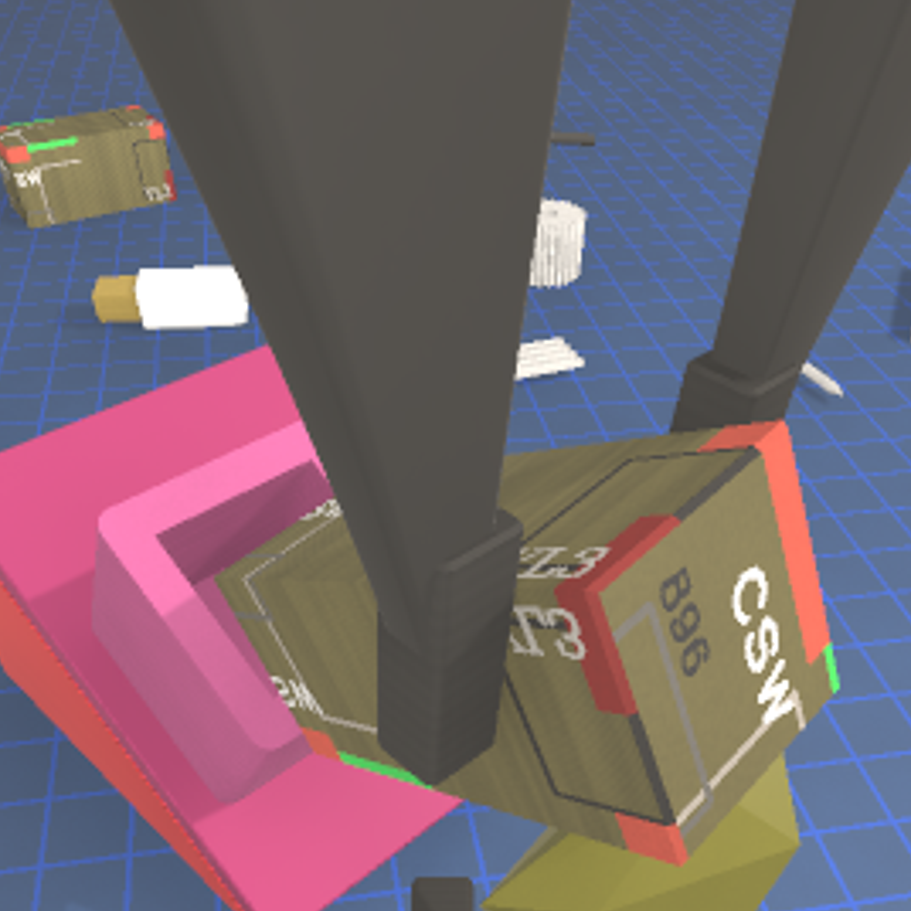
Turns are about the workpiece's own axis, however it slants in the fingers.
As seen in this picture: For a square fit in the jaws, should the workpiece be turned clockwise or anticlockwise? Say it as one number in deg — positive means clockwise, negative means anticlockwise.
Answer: 7
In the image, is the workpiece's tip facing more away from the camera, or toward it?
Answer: Away
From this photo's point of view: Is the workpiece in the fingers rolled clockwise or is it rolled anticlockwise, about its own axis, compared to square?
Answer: Anticlockwise
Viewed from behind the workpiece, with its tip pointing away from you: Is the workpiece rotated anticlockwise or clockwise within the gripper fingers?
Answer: Anticlockwise
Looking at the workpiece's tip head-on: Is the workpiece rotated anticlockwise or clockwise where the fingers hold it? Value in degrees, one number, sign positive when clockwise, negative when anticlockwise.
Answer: 7
